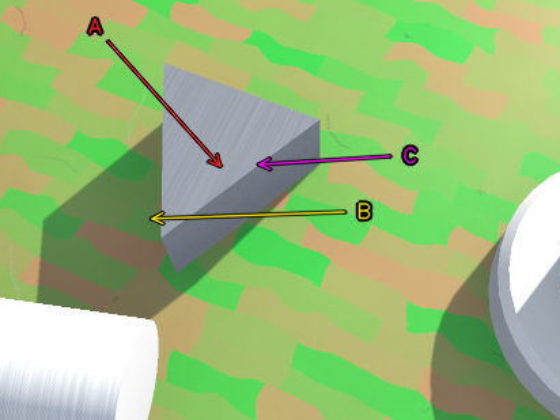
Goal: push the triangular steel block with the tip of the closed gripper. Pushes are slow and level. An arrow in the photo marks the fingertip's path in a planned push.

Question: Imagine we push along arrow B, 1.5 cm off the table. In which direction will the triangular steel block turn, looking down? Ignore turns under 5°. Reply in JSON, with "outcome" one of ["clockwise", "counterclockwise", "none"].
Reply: {"outcome": "clockwise"}
